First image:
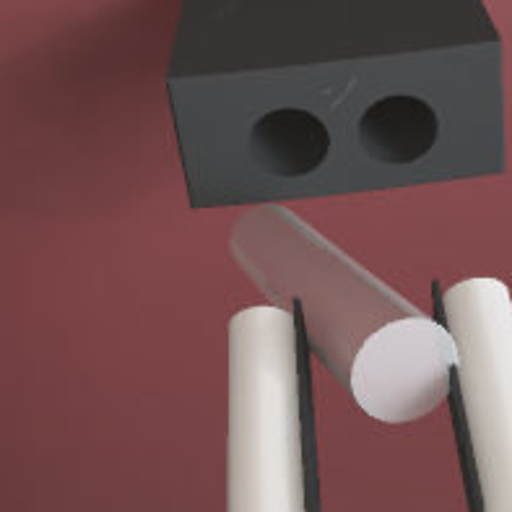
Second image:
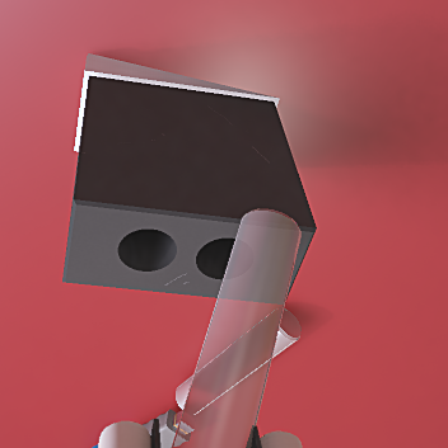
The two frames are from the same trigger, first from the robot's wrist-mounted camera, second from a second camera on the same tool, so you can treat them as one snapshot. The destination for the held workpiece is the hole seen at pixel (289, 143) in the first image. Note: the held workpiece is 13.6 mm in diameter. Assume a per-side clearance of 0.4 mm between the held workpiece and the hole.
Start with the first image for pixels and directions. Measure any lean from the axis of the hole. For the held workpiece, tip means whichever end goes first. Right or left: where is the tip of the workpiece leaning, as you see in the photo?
left
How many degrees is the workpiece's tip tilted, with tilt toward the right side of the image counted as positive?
-15°
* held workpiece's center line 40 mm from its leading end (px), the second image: [225, 395]
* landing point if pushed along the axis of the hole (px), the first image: [266, 223]
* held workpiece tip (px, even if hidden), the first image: [265, 238]
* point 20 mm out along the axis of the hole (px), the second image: [235, 324]
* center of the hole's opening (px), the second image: [224, 259]
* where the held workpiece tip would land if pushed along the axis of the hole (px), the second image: [268, 210]
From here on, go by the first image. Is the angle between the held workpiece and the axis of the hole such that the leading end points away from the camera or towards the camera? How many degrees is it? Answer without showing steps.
away, 22°
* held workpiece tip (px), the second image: [271, 224]
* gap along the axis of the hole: 4.9 mm
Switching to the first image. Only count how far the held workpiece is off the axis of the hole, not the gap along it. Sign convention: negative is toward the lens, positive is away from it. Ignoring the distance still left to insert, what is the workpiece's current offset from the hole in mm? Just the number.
17.6
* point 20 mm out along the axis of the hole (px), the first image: [290, 207]
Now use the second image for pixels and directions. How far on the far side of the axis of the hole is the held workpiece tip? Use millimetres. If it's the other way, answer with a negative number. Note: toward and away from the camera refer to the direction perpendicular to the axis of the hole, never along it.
-13.2
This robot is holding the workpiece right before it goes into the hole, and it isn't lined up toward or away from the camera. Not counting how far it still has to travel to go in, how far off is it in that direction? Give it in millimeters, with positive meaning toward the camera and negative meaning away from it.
+13.2 mm
